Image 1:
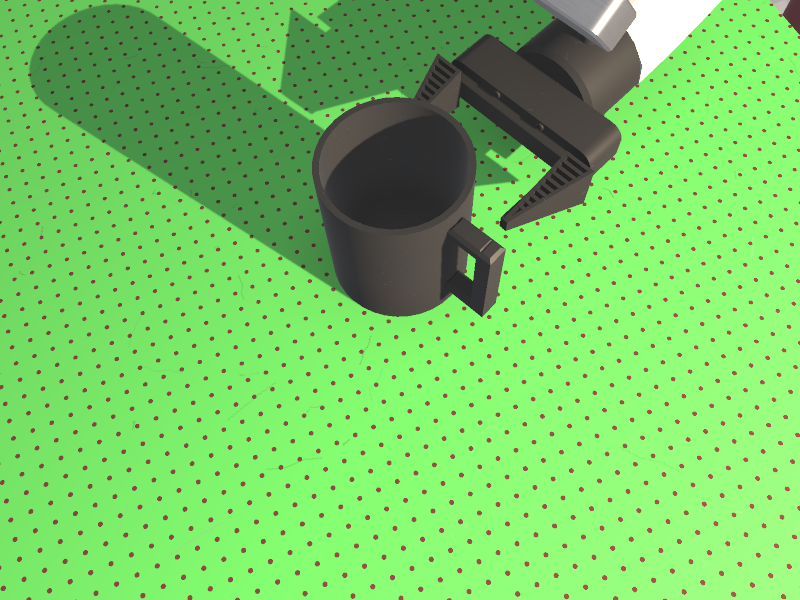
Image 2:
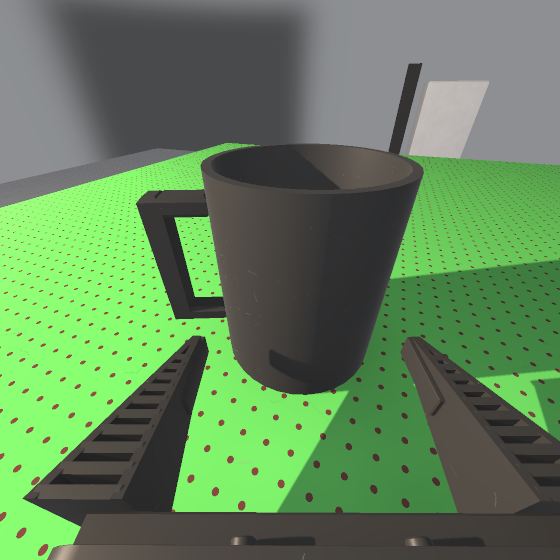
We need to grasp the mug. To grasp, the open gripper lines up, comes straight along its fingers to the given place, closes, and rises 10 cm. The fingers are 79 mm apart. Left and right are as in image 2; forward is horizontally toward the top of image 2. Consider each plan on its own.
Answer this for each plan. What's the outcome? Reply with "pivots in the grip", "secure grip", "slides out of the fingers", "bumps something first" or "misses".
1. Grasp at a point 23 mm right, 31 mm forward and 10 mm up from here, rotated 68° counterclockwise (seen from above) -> slides out of the fingers
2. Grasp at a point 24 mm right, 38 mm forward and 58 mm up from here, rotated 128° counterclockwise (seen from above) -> bumps something first
